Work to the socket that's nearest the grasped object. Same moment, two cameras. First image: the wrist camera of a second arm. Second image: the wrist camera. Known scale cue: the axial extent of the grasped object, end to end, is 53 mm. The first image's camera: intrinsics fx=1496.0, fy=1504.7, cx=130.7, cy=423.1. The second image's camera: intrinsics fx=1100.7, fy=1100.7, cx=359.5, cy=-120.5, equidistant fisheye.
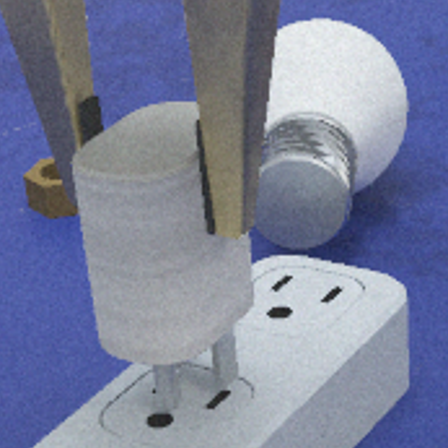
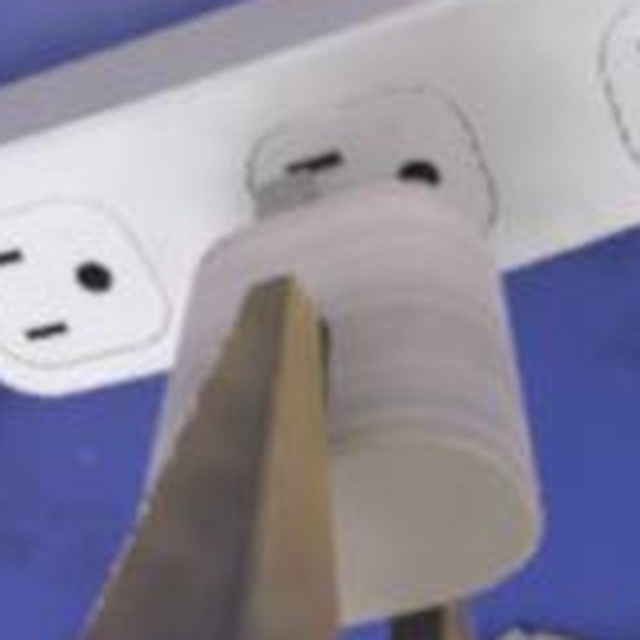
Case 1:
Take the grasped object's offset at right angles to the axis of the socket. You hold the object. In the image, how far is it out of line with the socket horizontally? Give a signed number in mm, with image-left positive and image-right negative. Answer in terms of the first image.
-2 mm
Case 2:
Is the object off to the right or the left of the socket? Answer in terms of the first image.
It's off to the right.
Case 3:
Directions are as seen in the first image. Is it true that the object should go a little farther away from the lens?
No
